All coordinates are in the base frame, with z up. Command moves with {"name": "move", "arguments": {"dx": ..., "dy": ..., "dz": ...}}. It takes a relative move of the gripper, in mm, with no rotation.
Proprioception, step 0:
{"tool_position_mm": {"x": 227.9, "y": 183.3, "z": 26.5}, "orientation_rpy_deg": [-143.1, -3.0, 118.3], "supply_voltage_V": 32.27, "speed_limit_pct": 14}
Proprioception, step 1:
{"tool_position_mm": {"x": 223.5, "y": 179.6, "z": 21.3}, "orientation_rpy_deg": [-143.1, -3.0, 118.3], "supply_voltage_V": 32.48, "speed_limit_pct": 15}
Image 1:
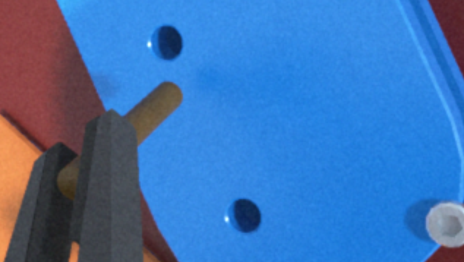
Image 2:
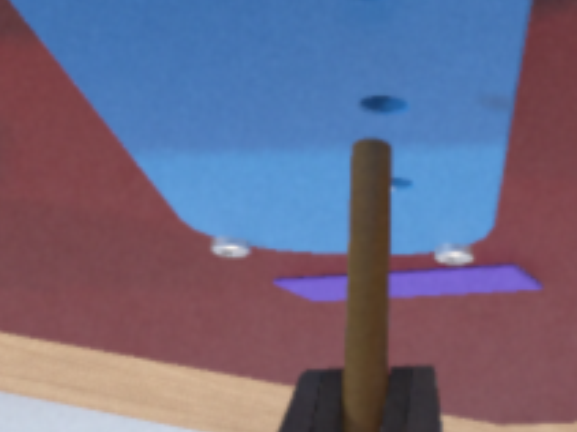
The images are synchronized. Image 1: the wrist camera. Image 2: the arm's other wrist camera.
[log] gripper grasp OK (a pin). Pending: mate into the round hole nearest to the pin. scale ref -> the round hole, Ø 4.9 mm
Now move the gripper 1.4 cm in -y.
{"name": "move", "arguments": {"dx": 0.0, "dy": -14.0, "dz": 0.0}}

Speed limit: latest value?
15%
